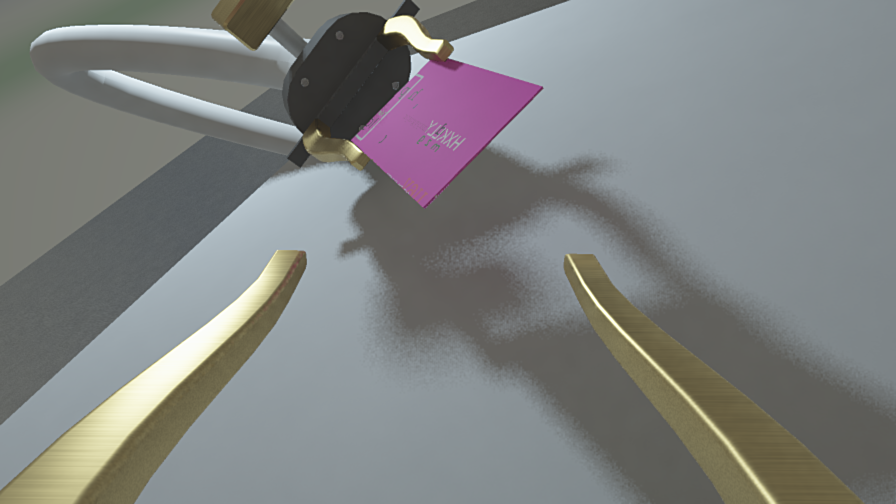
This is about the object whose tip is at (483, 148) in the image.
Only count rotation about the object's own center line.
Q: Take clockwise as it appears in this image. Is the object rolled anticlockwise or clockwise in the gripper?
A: Clockwise
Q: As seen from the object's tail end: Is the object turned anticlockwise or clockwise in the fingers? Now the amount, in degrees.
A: 7° anticlockwise
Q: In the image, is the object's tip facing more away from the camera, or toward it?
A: Toward
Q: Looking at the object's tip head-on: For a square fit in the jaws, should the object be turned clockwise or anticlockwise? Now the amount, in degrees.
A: 7° anticlockwise
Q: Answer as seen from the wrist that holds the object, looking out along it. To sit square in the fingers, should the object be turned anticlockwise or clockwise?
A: Clockwise
